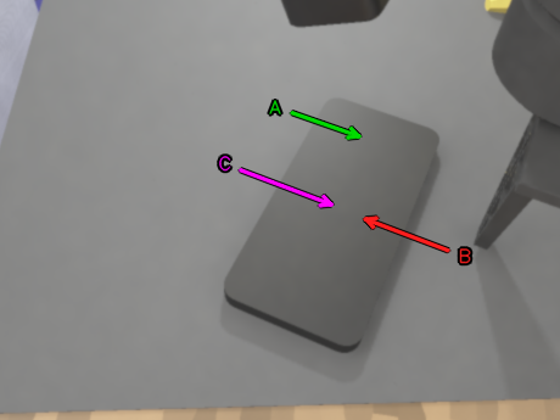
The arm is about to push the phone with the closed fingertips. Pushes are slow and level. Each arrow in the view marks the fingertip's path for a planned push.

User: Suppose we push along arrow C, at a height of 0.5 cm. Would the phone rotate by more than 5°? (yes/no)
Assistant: no
